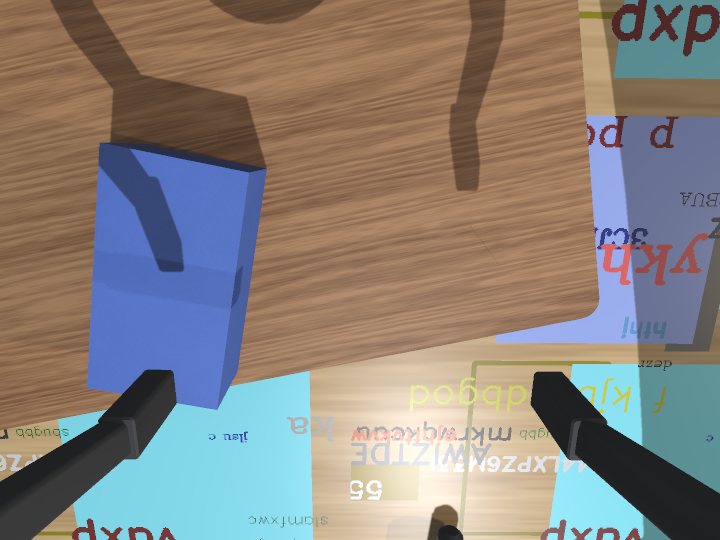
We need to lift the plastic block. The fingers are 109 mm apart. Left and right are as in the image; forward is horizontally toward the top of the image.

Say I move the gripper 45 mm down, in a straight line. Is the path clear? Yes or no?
No
